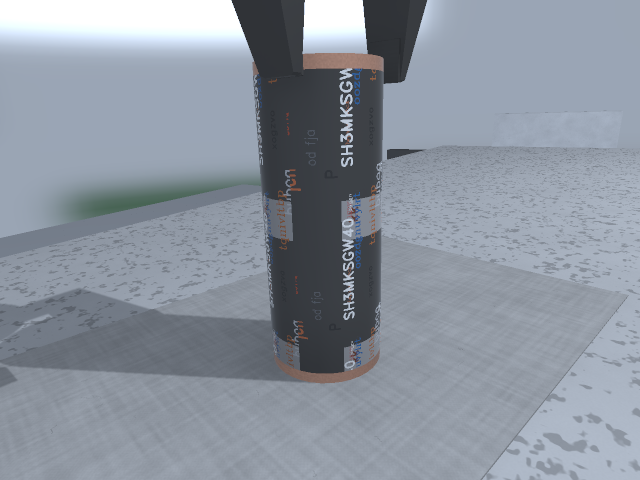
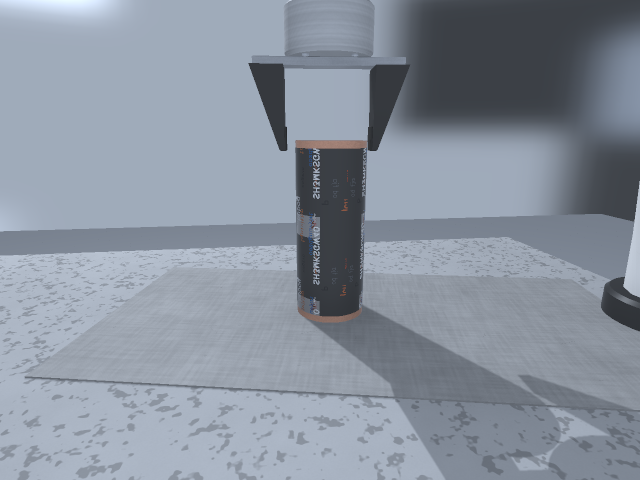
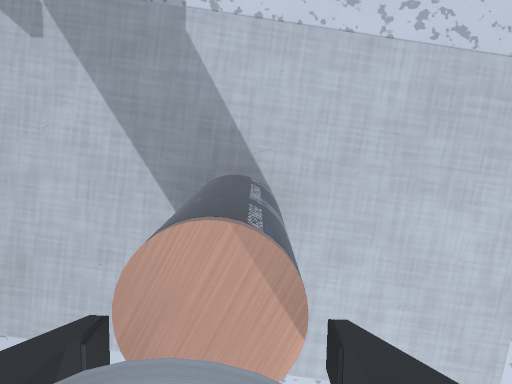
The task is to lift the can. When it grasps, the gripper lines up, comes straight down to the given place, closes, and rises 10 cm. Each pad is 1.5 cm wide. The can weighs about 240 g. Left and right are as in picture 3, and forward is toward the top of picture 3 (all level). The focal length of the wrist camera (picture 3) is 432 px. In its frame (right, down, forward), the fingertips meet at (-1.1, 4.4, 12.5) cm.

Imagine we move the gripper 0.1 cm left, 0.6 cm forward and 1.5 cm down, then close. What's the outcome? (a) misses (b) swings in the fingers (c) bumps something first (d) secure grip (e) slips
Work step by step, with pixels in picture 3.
Open fingertips: (120, 301) and (315, 304)
Their height above the table: 11.1 cm
Way in: clear.
The fingers overlap it by 2.3 cm from their tips.
Width at the pads: 5.2 cm
Once gripped, the pads press on it head-on.
Weight: about 240 g
Center of mass: (227, 250), 0.6 cm horizontally from the middle of where it's gripped
The pads can hold that.
Answer: d
